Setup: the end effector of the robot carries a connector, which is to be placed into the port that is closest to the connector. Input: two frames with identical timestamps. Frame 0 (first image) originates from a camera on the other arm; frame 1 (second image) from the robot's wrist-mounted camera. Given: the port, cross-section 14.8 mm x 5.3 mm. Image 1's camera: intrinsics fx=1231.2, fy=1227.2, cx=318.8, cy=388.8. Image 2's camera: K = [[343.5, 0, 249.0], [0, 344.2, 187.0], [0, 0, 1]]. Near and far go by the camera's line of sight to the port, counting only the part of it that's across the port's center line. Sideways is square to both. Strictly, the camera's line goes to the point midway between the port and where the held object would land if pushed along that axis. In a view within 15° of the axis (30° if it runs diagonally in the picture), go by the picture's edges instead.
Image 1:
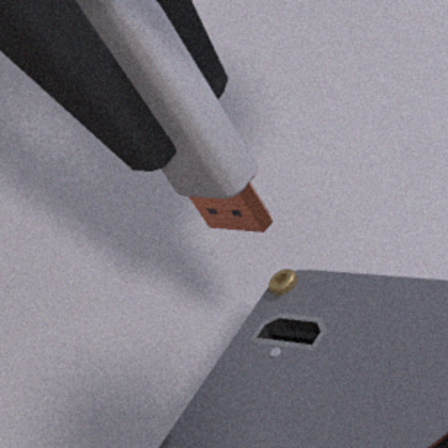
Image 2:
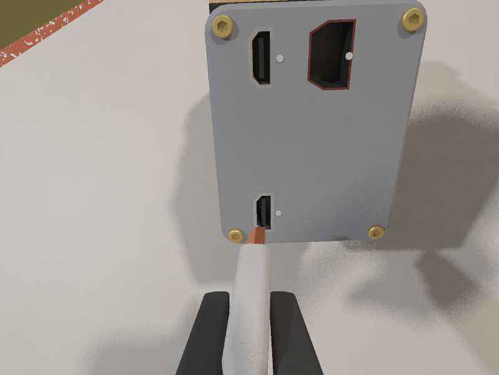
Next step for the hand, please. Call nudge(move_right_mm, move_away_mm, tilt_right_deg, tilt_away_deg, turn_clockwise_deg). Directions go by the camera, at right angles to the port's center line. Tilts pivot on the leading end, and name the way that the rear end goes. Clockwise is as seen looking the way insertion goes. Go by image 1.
nudge(-5.2, 3.3, -4, -2, -2)
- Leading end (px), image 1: [244, 222]
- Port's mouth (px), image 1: [290, 330]
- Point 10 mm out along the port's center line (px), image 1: [263, 295]
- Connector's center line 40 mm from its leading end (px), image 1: [117, 24]
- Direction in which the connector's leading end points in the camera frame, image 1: [0.44, 0.67, 0.60]
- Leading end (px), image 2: [257, 246]
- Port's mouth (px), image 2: [263, 213]
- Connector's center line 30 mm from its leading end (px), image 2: [249, 333]
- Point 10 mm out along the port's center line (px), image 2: [264, 228]
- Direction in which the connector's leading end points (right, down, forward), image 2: [0.08, -0.47, 0.88]
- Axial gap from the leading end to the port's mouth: 26 mm
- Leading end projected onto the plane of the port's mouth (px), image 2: [255, 200]
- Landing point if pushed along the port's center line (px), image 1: [319, 322]
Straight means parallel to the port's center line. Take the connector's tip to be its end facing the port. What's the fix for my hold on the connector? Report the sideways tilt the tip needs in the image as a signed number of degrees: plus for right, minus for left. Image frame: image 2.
-4°
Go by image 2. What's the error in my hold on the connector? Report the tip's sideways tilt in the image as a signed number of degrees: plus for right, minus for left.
4°
